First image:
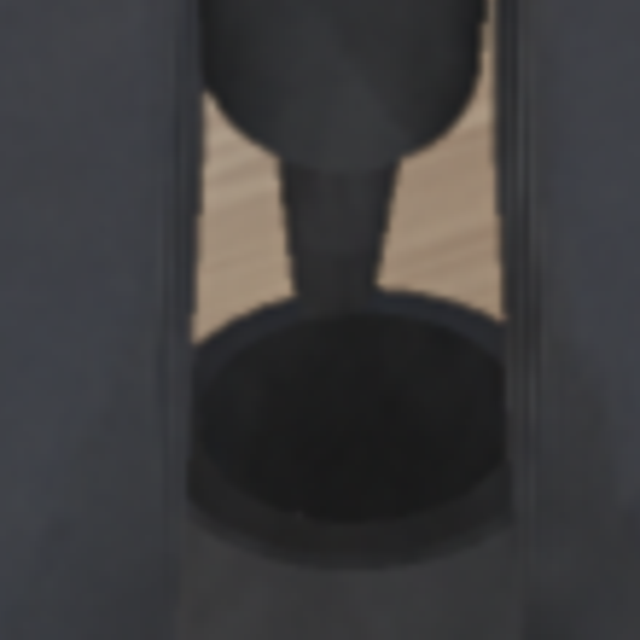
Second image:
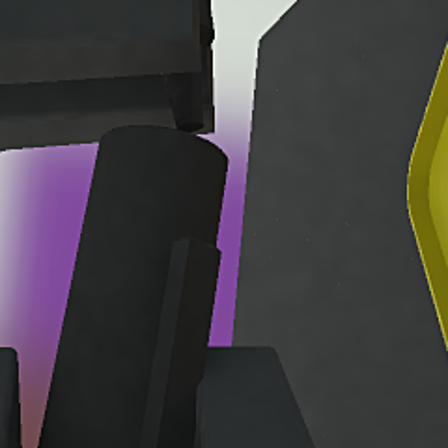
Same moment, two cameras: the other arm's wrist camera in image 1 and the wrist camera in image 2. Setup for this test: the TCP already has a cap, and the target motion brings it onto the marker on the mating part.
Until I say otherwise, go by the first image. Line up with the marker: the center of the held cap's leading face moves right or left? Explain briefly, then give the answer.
Leading end at [359, 412], marker at [334, 278]
Gap along the axis ≈ 2.5 mm
Pushed straight on, it lands at [361, 364]
Its miss has a component of 30.1 px right
Scale that way ≈ 29.33 px/mm
Offset = 30.1 / 29.33 = 1.0 mm
Answer: left
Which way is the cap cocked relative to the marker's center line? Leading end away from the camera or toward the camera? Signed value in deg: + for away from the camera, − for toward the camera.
18
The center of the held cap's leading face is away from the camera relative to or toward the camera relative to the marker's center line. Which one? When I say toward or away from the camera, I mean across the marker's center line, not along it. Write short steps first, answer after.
The first image: leading end at [359, 412], marker at [334, 278]
The second image: leading end at [163, 150], marker at [190, 127]
Let g be the gap along the axis, d the offset away from the first image's camera, and s the offset to the right in the first image
s ≈ 1.0 mm
In the first image it looks 4.1 mm out along the axis: 0.62 g - 0.79 d + 0.01 s = 4.1
In the second image it looks 2.0 mm out along the axis: 0.93 g - 0.03 d - 0.36 s = 2.0
Solving: g = 2.4 mm, d = -3.3 mm
Answer: toward
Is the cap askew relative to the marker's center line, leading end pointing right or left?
left
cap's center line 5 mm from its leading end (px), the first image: [363, 542]
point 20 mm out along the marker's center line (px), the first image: [322, 638]
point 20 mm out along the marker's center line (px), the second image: [220, 302]
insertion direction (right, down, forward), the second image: [-0.12, -0.91, 0.39]
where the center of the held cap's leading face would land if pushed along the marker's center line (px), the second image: [160, 130]
